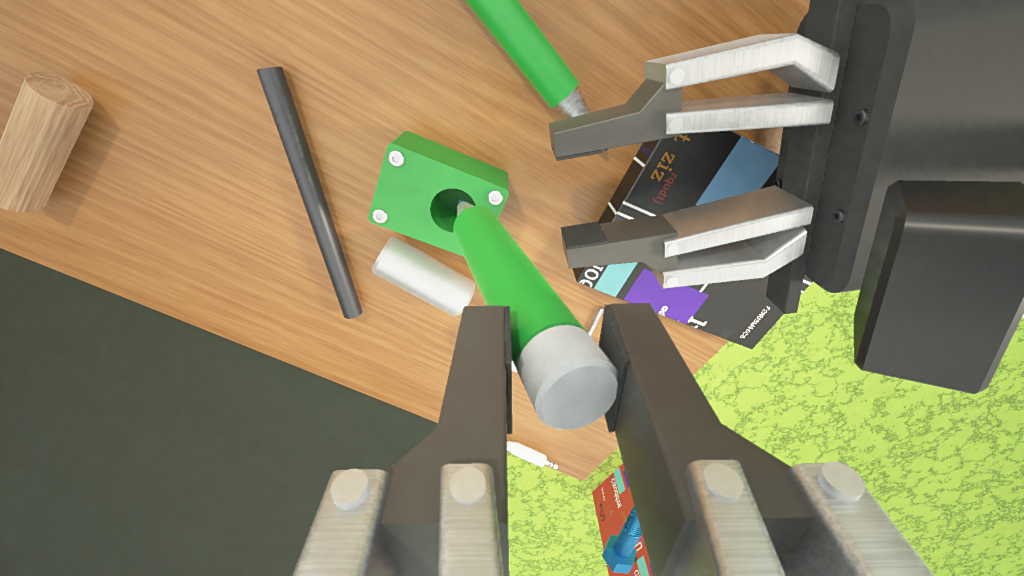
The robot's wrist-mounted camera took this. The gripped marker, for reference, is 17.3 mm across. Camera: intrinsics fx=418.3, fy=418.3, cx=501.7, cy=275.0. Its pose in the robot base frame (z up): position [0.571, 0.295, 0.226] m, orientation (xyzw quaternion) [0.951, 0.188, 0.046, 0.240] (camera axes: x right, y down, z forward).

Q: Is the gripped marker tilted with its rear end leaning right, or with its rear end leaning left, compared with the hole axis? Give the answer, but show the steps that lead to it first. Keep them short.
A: Leading end at (459, 201)
50 mm back along its center line: (485, 242)
If it were straight, that would be at (446, 247)
The difference has a component of 35.2 px right
At about 2.9 px/mm, that's 35.2 / 2.9 = 12.1 mm
Its rear end leans asin(12.1 / 50) = 14° that way, so its leading end points left
Answer: right

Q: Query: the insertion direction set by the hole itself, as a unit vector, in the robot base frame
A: [0.00, 0.00, -1.00]

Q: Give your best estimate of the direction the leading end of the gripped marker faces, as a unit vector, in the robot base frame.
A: [-0.24, -0.12, -0.96]

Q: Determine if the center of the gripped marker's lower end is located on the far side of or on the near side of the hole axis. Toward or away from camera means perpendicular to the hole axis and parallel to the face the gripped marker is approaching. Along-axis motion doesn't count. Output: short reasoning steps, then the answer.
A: Leading end at (459, 201), hole at (453, 211)
Gap along the axis ≈ 11.2 mm
Pushed straight in, it lands at (462, 194)
Its miss has a component of 18.7 px to the near side
Scale that way ≈ 1.99 px/mm
Offset = 18.7 / 1.99 = 9.4 mm
Answer: near side

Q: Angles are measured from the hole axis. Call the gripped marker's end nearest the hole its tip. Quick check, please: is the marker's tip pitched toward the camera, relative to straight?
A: No

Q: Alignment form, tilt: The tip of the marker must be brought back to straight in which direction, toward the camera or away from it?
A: The tip must be brought back 6° toward the camera.

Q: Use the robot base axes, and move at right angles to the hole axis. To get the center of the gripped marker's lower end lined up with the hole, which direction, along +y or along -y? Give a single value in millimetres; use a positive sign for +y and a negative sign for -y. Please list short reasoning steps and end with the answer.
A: Move right ≈ -1.7 mm, along [1.00, 0.06, 0.00]
Move to the far side ≈ 9.4 mm, along [0.06, -1.00, 0.00]
y: -1.7 × 0.06 + 9.4 × -1.0 = -9.5 mm
Answer: -9.5

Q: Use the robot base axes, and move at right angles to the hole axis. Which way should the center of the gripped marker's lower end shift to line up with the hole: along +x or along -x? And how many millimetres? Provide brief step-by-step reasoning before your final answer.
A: Move right ≈ -1.7 mm, along [1.00, 0.06, 0.00]
Move to the far side ≈ 9.4 mm, along [0.06, -1.00, 0.00]
x: -1.7 × 1.0 + 9.4 × 0.06 = -1.1 mm
Answer: -x, 1.1 mm

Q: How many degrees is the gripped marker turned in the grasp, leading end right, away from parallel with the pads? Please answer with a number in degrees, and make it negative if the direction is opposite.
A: -15

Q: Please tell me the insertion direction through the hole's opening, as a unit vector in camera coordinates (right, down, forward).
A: [0.00, -0.47, 0.88]

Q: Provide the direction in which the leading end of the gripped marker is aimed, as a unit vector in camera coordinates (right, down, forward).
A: [-0.26, -0.44, 0.86]

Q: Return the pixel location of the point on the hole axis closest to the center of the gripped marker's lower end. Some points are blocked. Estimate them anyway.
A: (450, 219)
